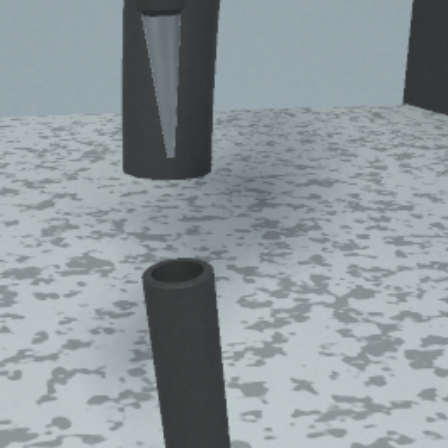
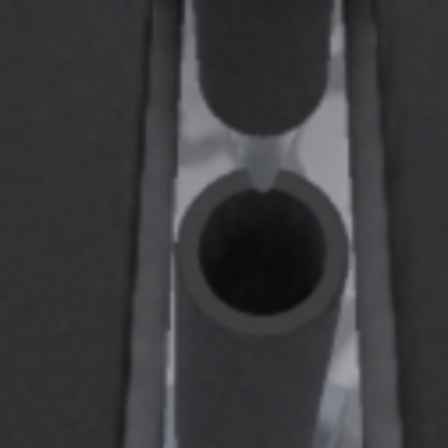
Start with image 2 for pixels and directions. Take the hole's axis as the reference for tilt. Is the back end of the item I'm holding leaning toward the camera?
Yes.

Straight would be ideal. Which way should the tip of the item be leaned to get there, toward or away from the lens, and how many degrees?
Toward the lens, 2°

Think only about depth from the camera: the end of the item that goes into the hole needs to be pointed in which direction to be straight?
Toward the camera

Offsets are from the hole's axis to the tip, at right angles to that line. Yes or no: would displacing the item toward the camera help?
No

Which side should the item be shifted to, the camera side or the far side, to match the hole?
The far side, 1.3 mm.

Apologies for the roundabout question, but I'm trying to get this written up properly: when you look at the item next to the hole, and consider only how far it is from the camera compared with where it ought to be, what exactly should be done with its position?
Move it farther from the camera
